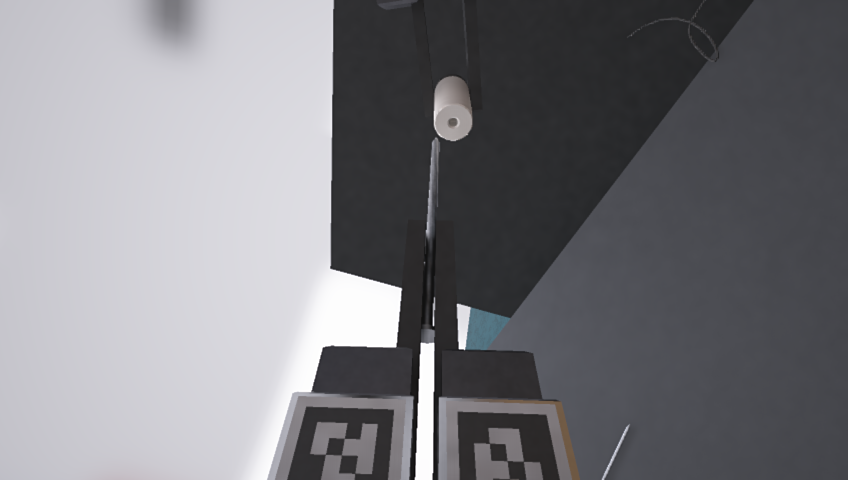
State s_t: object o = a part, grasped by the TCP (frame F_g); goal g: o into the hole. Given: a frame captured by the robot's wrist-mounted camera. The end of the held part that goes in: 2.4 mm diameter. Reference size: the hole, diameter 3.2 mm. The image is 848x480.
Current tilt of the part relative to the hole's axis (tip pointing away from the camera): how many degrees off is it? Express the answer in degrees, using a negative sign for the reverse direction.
-3
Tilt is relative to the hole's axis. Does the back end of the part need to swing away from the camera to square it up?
No
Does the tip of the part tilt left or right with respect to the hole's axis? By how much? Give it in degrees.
1° right
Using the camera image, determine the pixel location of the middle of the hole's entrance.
x=453, y=122
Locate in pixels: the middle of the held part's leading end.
x=436, y=137
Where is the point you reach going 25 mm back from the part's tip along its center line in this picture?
x=433, y=182
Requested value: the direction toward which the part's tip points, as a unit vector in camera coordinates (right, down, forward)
[0.05, -0.70, 0.72]
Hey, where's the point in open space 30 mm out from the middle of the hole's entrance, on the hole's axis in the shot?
x=456, y=167
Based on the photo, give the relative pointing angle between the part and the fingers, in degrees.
3
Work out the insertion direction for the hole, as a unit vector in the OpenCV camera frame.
[0.03, -0.66, 0.75]
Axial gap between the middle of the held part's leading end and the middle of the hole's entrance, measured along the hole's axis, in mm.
10.3 mm
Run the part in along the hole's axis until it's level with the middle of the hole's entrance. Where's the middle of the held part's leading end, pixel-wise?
x=436, y=124
